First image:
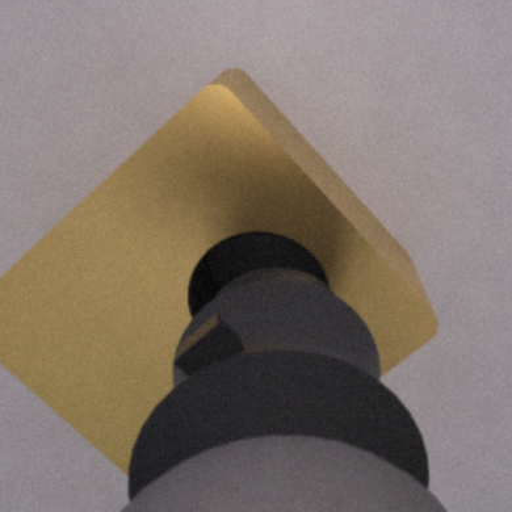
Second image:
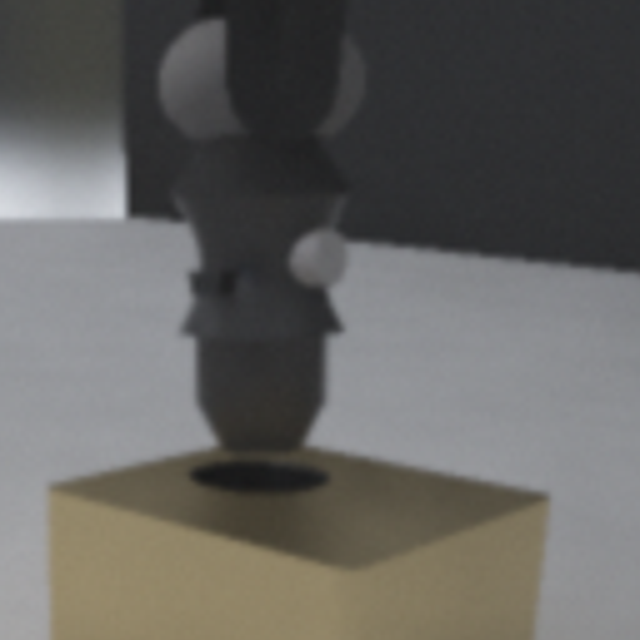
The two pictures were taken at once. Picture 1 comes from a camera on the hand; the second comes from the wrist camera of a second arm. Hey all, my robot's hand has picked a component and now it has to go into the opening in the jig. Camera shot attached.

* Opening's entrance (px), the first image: (259, 299)
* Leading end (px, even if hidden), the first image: (275, 314)
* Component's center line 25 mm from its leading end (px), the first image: (277, 375)
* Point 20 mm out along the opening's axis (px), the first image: (252, 344)
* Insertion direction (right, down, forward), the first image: [0.01, -0.28, 0.96]
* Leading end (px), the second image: (260, 447)
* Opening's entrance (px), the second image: (259, 475)
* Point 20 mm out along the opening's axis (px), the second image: (262, 386)
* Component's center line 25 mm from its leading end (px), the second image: (261, 333)
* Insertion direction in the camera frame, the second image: [-0.01, 0.94, 0.35]
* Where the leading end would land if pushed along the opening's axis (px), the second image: (260, 471)
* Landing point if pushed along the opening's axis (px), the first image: (276, 302)
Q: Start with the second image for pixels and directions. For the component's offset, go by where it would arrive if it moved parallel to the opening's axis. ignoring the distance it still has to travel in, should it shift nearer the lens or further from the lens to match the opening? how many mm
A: nearer the lens, 4 mm
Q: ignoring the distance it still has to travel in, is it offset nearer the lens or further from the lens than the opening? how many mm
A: further from the lens, 4 mm
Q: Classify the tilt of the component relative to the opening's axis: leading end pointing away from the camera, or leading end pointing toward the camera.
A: Toward
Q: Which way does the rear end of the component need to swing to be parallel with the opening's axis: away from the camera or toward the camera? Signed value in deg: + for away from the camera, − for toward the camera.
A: -3
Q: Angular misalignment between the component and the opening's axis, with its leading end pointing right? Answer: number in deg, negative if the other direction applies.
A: 2
